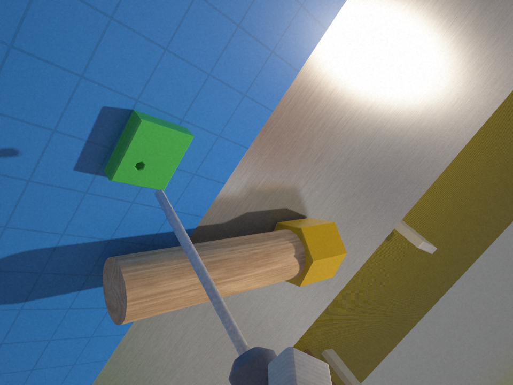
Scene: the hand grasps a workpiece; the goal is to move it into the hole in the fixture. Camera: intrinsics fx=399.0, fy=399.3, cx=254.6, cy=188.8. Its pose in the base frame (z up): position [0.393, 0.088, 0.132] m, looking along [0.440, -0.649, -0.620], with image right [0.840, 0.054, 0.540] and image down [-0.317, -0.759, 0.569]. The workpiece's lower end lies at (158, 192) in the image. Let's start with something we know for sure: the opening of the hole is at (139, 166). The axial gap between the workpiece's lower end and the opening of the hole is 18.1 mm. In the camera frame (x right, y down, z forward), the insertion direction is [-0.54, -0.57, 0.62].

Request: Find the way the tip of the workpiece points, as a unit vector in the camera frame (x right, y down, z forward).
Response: [-0.50, -0.70, 0.50]
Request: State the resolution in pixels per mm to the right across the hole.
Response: 2.6
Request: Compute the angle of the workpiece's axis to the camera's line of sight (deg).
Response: 53.0 deg
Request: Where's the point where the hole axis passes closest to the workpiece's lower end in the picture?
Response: (158, 193)
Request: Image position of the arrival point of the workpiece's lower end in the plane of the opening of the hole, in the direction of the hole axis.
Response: (140, 165)
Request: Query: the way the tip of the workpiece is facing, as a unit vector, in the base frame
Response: [0.02, 0.18, -0.98]
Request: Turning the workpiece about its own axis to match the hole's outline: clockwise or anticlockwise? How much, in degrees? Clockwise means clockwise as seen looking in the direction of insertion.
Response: Hard to tell from this view: somewhere between 22.0 deg clockwise and 11.0 deg anticlockwise. A closer look or another angle would help.
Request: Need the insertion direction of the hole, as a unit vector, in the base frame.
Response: [0.00, 0.00, -1.00]
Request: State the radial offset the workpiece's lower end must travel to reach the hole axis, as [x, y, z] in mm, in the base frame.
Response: [-0.3, -0.4, 0.0]
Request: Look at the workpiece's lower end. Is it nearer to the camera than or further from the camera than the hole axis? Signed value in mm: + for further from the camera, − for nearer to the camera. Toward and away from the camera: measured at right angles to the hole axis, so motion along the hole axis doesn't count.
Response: -0.3
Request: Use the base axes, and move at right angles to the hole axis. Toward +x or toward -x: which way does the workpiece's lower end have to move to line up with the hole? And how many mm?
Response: -x, 0.3 mm
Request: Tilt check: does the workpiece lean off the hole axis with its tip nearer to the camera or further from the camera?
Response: Nearer
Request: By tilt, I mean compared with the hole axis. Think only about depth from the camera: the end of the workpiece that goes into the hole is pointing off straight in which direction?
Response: Toward the camera
